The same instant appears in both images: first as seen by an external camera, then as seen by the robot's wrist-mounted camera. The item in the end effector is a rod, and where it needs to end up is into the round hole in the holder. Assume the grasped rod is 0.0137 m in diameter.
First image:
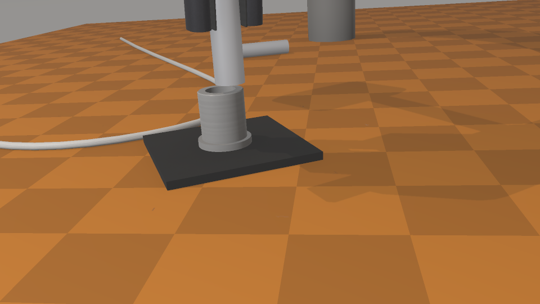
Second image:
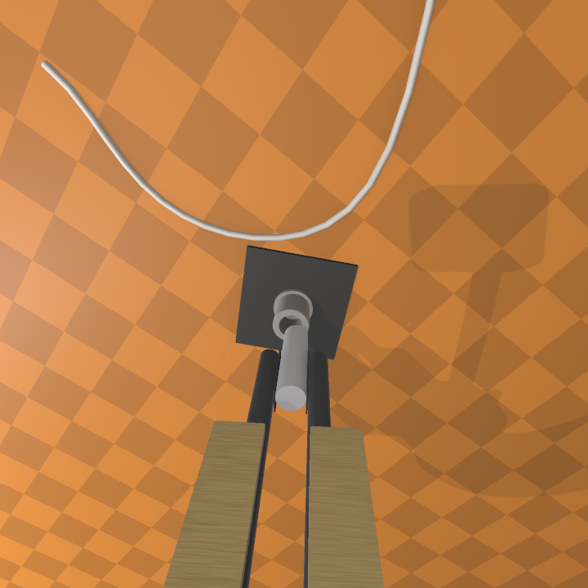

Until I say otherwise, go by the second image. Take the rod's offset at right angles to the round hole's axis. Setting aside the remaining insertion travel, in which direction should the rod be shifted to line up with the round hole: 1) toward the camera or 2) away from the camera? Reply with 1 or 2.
1
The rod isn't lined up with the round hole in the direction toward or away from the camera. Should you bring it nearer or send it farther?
Nearer
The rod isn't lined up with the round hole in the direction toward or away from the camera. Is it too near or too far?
Too far
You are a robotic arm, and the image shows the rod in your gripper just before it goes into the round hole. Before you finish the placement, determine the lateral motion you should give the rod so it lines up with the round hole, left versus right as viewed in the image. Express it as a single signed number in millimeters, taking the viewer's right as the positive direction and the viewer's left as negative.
-3.6 mm
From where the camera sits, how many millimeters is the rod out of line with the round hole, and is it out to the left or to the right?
3.6 mm, to the right
